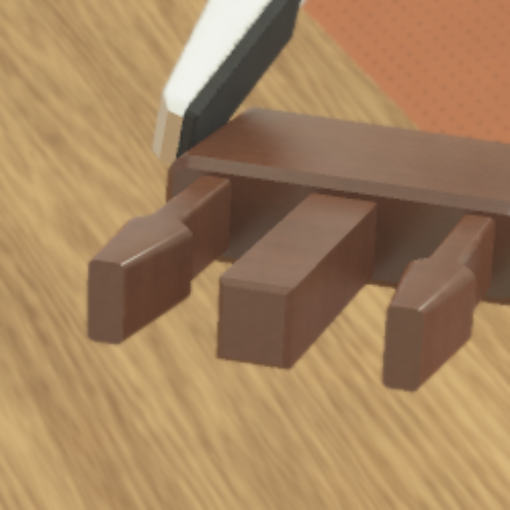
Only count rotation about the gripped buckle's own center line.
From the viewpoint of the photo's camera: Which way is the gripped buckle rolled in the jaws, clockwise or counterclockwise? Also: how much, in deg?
Counterclockwise, 17.4 degrees
